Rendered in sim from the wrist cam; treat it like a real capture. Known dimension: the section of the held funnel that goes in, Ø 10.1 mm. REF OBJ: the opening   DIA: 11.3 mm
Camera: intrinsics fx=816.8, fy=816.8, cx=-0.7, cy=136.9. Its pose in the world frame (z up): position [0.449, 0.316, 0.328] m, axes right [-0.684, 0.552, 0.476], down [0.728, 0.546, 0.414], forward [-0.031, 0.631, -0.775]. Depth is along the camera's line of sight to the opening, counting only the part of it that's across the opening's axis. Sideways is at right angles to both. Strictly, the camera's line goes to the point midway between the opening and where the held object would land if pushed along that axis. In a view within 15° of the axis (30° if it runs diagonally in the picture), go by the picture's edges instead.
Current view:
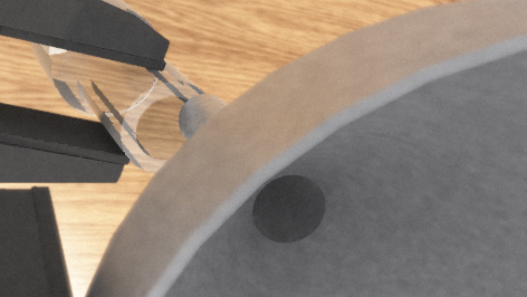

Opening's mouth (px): (168, 128)
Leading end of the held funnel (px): (203, 118)
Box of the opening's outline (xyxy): [135, 96, 201, 159]
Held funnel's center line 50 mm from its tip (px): (331, 254)
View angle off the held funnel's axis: 22 deg
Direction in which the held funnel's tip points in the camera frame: [-0.02, -0.30, 0.95]
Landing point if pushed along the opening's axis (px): (194, 110)
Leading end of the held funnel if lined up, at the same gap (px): (176, 137)
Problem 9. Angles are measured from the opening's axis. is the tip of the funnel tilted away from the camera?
yes
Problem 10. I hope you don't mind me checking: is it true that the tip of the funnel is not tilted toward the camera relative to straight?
Yes
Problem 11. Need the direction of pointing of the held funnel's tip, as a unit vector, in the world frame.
[-0.23, 0.43, -0.87]
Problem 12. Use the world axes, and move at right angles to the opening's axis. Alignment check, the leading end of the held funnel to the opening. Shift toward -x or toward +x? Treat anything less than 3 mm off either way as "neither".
+x
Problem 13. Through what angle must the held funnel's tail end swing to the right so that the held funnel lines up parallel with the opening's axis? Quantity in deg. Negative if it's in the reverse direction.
2
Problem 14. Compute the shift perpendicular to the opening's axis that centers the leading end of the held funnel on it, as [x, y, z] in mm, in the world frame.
[5.0, -0.3, -1.1]
